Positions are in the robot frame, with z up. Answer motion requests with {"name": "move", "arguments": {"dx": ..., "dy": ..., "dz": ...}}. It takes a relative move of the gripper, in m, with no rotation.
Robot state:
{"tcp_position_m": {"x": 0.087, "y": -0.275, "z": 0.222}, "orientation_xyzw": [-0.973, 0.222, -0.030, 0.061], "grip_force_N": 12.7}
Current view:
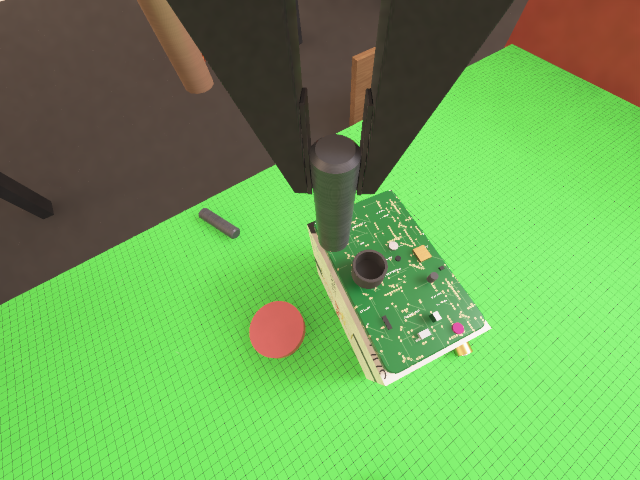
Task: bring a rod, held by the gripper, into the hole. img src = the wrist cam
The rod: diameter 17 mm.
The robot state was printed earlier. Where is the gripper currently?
{"x": 0.087, "y": -0.275, "z": 0.222}
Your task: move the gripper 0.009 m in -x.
{"name": "move", "arguments": {"dx": -0.009, "dy": 0.000, "dz": 0.000}}
